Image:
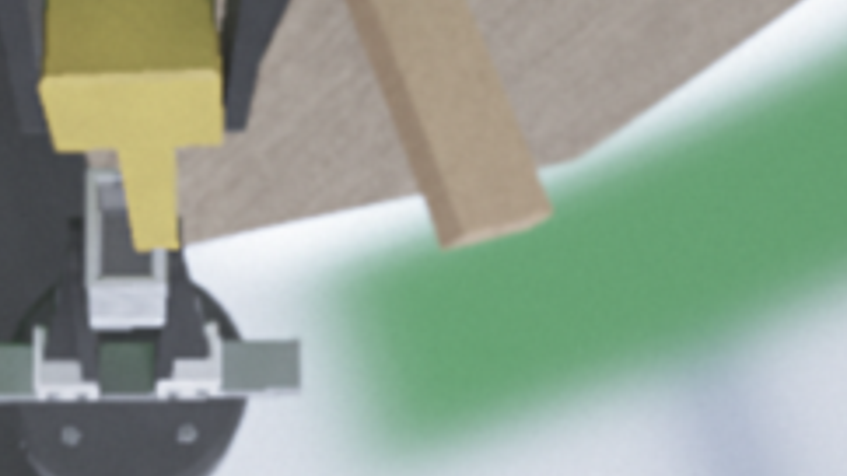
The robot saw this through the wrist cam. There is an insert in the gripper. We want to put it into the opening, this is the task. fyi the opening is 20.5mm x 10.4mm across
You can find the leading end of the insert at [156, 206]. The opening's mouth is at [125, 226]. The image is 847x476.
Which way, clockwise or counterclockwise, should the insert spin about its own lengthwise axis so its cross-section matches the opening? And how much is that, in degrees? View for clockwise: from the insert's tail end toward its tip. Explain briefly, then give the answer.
Across its tip, its midline runs from [136, 206] to [176, 205]
Matched to the opening, that would run from [136, 207] to [176, 205]
So it's rolled about 1° clockwise
=> 1° counterclockwise
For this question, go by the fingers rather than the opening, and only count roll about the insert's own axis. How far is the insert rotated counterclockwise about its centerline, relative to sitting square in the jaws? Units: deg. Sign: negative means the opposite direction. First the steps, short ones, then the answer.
Across its tip, its midline runs from [136, 206] to [176, 205]
Square in the fingers, that would run from [136, 206] to [176, 205]
So it's rolled about 0°
=> 0
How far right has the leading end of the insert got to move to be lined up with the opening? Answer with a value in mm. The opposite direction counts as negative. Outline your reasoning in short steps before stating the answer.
Tip at [156, 206], opening at [125, 226]
Gap along the axis ≈ 9.0 mm
Pushed straight in, it lands at [155, 222]
Its miss has a component of 30.5 px right
Scale that way ≈ 5.0 px/mm
Offset = 30.5 / 5.0 = 6.1 mm
=> -6.1
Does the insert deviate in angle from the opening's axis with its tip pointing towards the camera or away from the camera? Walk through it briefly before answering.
Tip at [156, 206]
50 mm back along its center line: [138, 72]
If it were straight, that would be at [162, 86]
The difference has a component of 14.4 px away from the camera
At about 5.67 px/mm, that's 14.4 / 5.67 = 2.5 mm
Its tail end leans asin(2.5 / 50) = 3° that way, so its tip points towards the camera
=> towards
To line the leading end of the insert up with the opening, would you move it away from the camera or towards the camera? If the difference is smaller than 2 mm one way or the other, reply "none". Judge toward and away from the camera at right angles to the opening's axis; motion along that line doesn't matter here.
none
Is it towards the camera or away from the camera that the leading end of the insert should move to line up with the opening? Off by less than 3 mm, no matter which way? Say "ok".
ok
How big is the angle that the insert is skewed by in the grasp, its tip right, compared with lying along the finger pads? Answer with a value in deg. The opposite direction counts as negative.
4
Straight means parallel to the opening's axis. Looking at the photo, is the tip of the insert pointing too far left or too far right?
It's pointing too far right.
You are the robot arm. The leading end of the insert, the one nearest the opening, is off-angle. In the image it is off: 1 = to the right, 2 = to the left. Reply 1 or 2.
1
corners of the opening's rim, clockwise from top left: [98, 179], [149, 178], [152, 274], [99, 275]
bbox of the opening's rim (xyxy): [98, 178, 152, 275]
